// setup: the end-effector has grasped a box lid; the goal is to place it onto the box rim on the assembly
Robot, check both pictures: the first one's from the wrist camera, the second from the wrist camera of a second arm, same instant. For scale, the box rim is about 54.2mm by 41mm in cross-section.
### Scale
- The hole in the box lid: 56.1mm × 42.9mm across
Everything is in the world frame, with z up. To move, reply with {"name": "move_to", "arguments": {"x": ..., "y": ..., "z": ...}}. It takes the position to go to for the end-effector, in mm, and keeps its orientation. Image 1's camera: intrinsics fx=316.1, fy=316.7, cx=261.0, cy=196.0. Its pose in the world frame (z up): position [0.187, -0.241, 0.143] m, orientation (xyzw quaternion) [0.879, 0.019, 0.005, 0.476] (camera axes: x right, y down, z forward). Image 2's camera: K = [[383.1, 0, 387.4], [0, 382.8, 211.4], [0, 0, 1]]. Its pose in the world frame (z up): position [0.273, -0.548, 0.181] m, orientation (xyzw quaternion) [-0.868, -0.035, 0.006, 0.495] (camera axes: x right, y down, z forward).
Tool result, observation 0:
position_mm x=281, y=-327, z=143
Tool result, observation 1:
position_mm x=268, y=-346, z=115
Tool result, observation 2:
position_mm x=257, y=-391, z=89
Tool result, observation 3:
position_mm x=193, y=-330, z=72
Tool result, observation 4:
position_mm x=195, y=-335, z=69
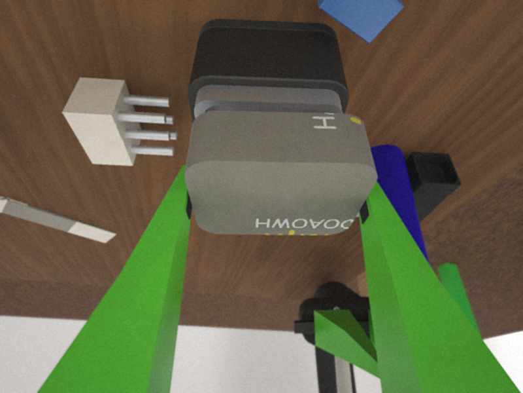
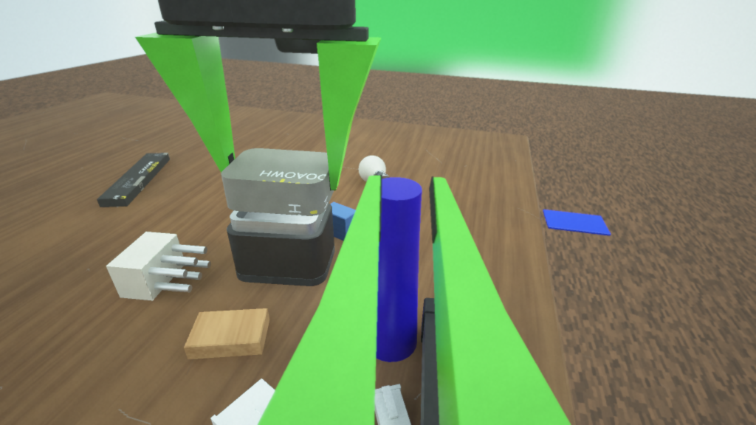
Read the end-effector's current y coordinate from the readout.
-335

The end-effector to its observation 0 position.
{"name": "move_to", "arguments": {"x": 281, "y": -327, "z": 143}}
